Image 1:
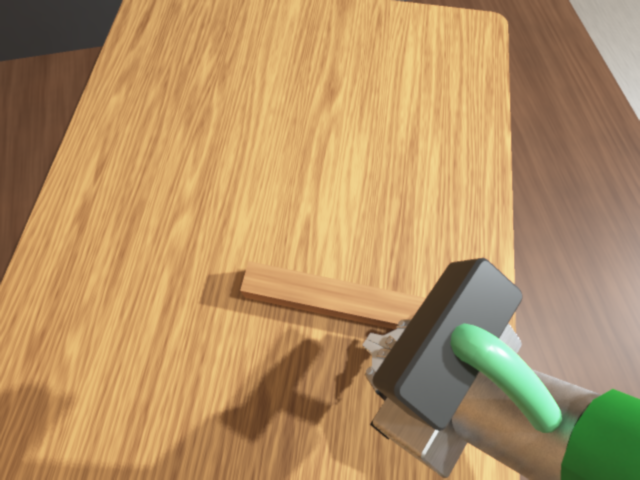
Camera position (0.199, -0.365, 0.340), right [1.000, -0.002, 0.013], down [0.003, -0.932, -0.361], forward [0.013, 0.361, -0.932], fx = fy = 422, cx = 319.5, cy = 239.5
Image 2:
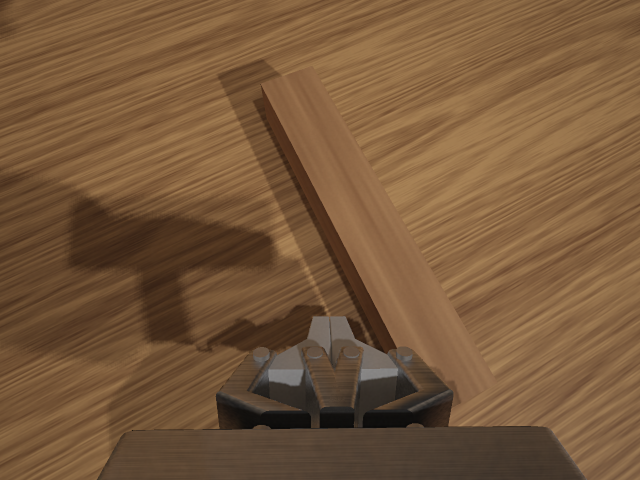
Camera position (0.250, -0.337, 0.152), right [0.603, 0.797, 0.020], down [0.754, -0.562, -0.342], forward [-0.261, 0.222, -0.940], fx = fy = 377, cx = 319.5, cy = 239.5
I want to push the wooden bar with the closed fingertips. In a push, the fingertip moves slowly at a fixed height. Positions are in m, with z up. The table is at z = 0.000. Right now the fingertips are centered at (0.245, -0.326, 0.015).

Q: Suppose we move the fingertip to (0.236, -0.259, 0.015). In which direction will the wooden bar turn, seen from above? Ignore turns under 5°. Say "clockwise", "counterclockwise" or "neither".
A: counterclockwise

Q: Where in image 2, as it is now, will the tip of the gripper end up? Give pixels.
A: (447, 222)

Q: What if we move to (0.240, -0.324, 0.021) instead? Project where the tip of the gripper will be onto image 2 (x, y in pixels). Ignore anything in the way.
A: (325, 326)
